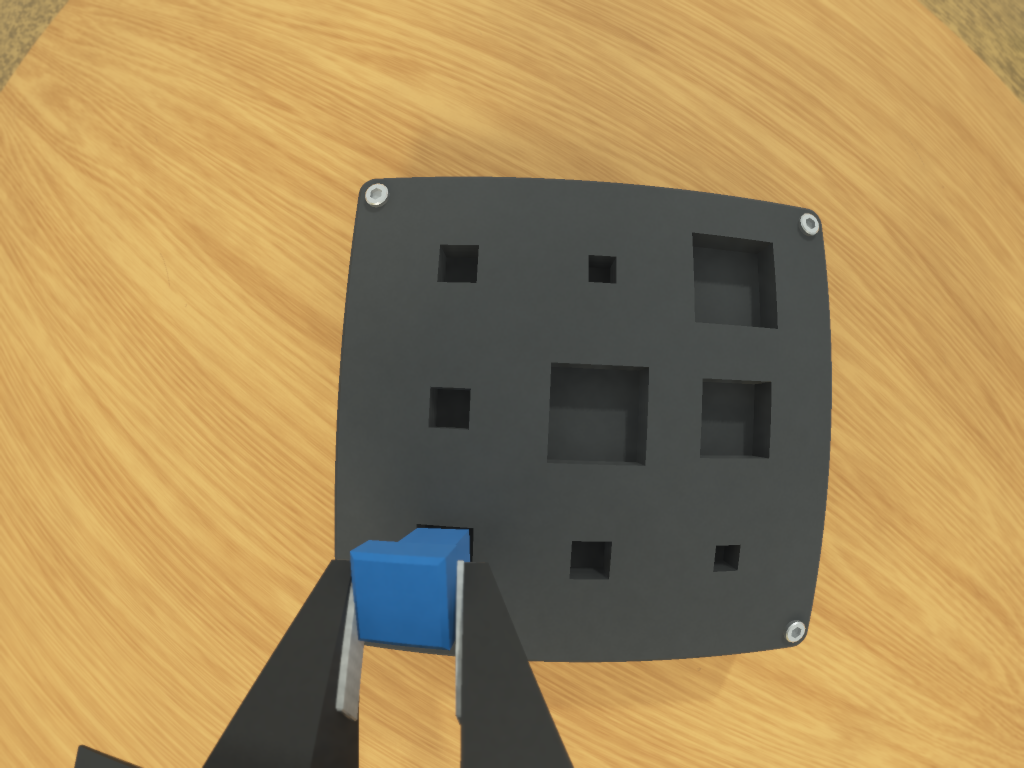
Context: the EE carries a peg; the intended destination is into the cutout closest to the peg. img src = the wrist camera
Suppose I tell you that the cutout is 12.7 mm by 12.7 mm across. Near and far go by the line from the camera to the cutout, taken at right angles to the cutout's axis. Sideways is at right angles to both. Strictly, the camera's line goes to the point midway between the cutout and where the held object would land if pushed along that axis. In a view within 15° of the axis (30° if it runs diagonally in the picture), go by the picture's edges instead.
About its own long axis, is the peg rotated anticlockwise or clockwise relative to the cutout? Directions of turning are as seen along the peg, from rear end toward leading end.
anticlockwise

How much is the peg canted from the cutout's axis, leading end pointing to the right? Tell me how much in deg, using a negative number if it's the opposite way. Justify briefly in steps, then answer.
Leading end at (444, 553)
30 mm back along its center line: (399, 601)
If it were straight, that would be at (413, 603)
The difference has a component of 13.5 px to the left
At about 6.46 px/mm, that's 13.5 / 6.46 = 2.1 mm
Its rear end leans asin(2.1 / 30) = 4° that way, so its leading end points to the right
=> 4

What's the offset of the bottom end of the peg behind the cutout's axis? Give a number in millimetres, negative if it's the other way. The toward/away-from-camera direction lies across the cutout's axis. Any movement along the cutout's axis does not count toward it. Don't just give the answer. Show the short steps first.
Leading end at (444, 553), cutout at (444, 553)
Gap along the axis ≈ 4.0 mm
Pushed straight in, it lands at (447, 548)
Its miss has a component of 6.0 px toward the viewer
Scale that way ≈ 4.24 px/mm
Offset = 6.0 / 4.24 = 1.4 mm
=> -1.4

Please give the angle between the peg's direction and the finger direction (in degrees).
46

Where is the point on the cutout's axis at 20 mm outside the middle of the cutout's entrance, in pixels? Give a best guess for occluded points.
(426, 582)

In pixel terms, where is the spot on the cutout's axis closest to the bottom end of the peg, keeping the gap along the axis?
(441, 558)

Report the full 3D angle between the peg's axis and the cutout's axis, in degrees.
4
